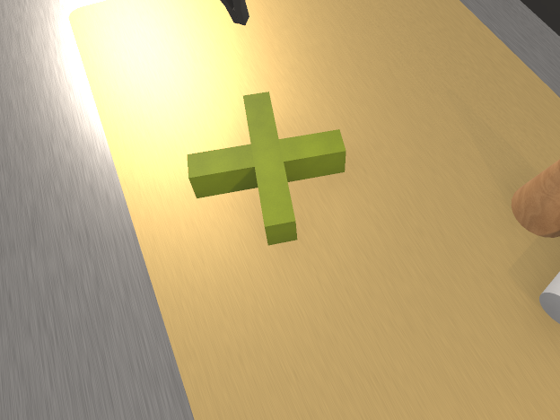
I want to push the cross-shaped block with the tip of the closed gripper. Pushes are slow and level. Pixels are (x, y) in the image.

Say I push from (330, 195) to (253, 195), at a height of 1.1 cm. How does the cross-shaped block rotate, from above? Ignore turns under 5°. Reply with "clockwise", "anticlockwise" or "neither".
clockwise
